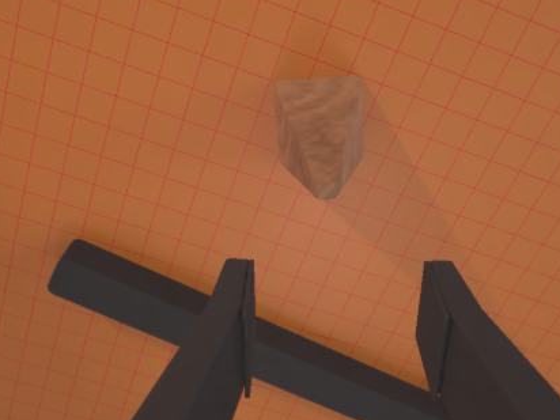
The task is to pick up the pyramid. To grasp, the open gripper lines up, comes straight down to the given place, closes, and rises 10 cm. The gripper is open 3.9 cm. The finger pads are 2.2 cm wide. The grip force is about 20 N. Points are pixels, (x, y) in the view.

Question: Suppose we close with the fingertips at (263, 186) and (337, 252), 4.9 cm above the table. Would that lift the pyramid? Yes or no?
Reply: No
